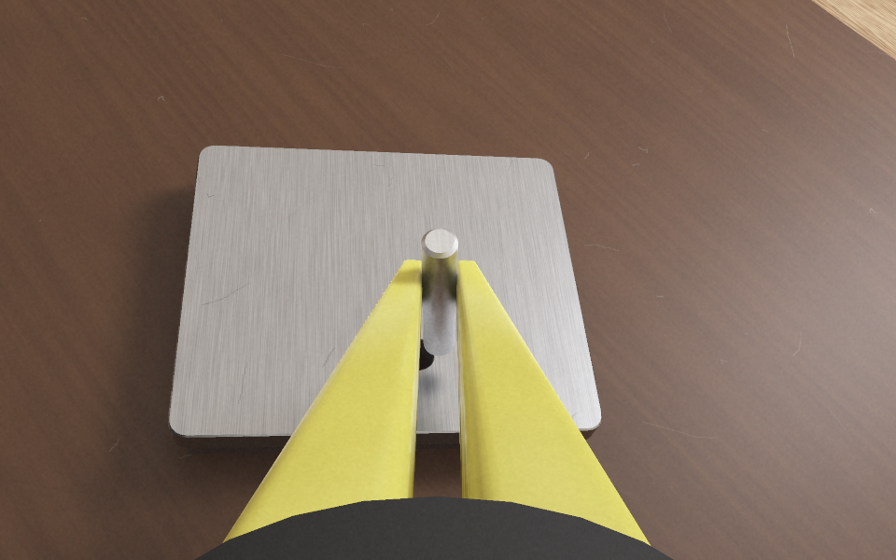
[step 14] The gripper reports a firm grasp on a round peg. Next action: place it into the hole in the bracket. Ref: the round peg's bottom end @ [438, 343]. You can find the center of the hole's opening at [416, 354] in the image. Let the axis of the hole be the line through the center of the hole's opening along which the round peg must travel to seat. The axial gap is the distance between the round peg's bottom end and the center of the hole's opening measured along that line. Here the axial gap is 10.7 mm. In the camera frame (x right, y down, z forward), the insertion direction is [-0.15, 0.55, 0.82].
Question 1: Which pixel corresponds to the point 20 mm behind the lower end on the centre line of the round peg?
[439, 303]
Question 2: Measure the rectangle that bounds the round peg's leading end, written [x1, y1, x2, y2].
[426, 333, 450, 354]
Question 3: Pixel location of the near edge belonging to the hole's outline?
[412, 368]
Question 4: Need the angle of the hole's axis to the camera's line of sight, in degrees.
29.2
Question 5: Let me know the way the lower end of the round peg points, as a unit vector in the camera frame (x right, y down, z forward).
[-0.01, 0.54, 0.84]
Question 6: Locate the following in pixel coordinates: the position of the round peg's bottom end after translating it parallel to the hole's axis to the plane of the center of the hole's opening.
[433, 363]
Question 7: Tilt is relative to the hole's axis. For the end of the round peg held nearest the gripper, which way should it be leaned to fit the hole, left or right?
right
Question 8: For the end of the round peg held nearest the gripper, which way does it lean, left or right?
left
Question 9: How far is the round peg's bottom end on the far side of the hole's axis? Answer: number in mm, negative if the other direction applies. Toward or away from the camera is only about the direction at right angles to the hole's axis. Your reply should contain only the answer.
-2
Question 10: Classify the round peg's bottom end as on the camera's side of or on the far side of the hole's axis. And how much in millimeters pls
2 mm to the camera's side
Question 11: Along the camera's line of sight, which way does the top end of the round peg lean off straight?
Toward the camera
